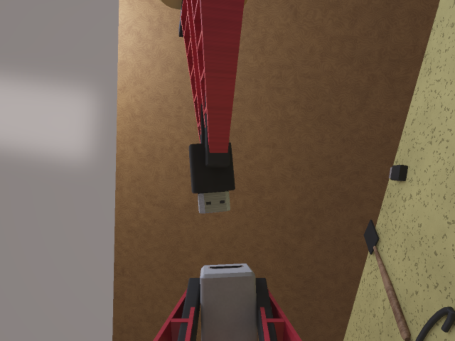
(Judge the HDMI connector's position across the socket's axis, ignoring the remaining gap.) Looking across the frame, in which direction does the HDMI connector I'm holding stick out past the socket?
To the left.

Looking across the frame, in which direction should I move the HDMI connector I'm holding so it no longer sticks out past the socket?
To the right.

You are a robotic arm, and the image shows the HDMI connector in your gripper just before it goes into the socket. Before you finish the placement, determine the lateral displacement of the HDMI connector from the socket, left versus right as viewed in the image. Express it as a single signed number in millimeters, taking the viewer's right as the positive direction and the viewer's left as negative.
-4.1 mm

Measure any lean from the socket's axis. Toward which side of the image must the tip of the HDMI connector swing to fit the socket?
Left

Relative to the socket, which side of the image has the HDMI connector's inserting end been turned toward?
Right

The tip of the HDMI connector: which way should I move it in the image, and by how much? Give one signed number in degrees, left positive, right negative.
3.1°

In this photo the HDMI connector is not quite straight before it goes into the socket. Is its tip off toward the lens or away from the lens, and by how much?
Away from the lens, 3.5°

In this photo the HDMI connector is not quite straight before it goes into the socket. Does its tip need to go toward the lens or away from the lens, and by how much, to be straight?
Toward the lens, 3.5°
